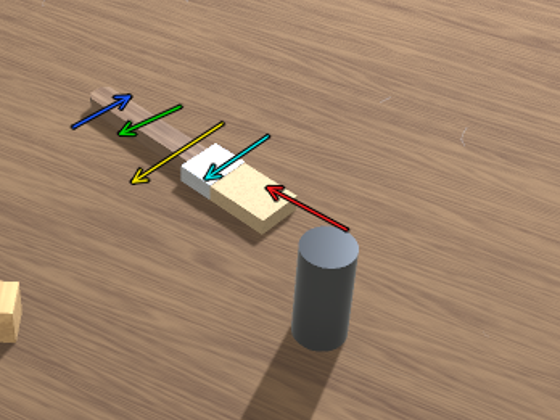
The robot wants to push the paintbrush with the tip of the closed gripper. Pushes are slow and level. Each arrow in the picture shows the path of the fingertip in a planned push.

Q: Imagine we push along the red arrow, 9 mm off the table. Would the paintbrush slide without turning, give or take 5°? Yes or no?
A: Yes
